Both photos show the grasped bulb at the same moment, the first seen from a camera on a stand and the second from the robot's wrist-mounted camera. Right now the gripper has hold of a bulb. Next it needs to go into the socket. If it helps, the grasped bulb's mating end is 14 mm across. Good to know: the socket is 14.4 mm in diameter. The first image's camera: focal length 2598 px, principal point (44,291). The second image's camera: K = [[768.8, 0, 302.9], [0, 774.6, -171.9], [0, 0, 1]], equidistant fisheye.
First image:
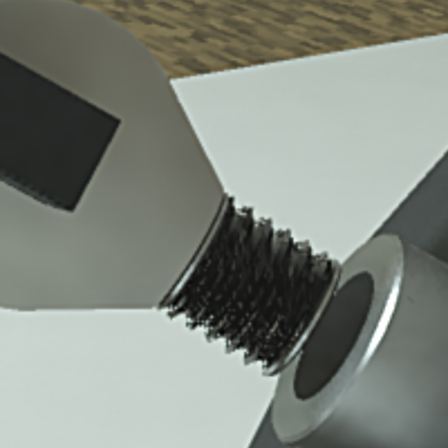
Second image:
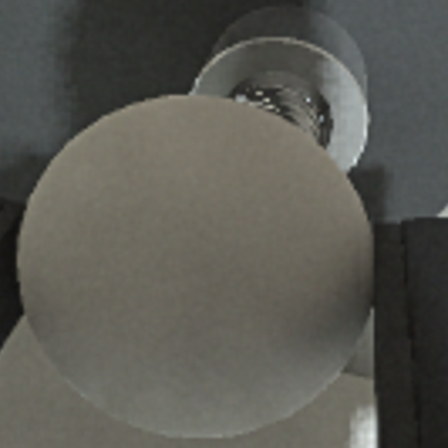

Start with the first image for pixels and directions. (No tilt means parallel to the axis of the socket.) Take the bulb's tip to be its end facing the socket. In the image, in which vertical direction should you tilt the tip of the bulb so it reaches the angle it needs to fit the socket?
Up
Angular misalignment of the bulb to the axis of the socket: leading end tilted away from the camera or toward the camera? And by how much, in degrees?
toward, 6°
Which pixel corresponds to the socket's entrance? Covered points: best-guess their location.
(333,335)
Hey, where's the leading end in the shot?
(306,320)
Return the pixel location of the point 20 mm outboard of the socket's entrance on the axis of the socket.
(161,242)
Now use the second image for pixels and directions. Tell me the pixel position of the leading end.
(273,133)
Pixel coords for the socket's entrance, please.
(276,123)
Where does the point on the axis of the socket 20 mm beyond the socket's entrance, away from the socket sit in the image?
(257,201)
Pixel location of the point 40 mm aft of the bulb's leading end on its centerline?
(166,316)
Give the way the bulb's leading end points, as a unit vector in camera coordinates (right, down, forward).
[0.17, 0.00, 0.98]
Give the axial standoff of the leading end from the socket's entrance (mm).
3.2 mm
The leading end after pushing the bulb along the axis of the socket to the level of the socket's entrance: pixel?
(276,123)
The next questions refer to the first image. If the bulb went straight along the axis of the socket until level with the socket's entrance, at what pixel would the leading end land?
(333,335)
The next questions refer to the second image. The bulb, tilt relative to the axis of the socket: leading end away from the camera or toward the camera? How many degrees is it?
away, 1°
